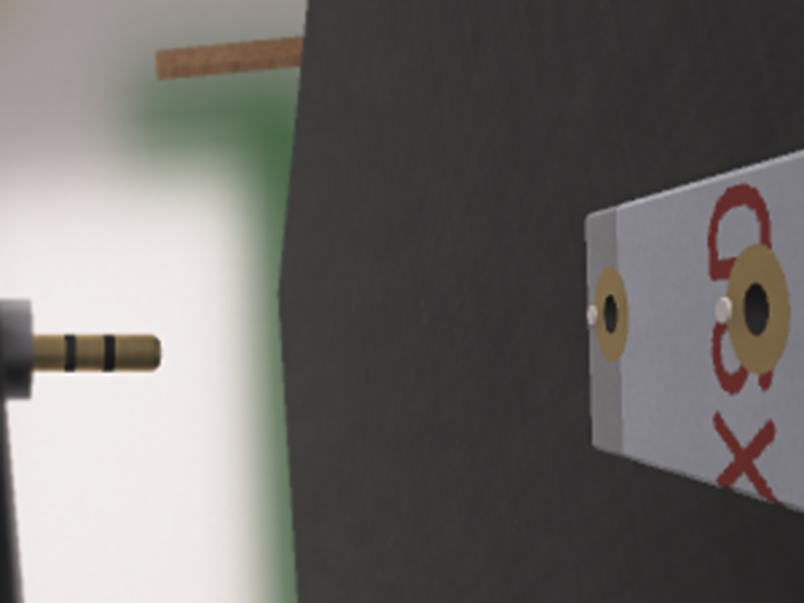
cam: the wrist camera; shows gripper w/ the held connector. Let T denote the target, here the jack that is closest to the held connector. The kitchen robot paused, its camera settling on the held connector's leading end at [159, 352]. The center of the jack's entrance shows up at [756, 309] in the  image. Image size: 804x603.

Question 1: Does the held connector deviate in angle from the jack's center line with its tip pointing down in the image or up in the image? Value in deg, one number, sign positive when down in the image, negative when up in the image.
2

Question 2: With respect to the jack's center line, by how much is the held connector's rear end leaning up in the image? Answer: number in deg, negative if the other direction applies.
2

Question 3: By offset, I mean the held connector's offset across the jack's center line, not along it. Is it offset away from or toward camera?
Away

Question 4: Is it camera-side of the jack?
No.

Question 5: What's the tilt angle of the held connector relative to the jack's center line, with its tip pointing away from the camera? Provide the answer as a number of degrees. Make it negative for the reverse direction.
13

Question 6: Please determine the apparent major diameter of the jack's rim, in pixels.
53 px

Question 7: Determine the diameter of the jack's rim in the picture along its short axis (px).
26 px

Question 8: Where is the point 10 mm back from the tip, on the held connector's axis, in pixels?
[49, 352]

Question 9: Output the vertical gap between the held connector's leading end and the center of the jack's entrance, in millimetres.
44 mm

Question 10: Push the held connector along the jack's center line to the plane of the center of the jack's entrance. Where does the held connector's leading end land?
[709, 332]

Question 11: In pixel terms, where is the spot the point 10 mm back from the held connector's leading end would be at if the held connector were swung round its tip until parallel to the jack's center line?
[49, 356]

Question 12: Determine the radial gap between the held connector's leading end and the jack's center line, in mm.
8 mm
